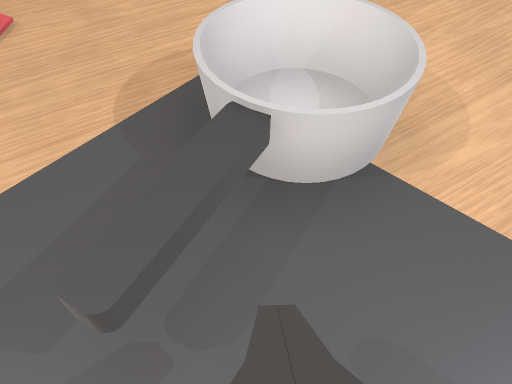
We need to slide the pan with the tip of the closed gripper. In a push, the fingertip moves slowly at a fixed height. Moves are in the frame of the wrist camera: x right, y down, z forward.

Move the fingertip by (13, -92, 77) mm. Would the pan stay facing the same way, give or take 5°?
Yes.

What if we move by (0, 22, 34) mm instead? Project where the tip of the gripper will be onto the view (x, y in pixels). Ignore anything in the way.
(272, 349)

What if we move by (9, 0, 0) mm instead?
(308, 317)
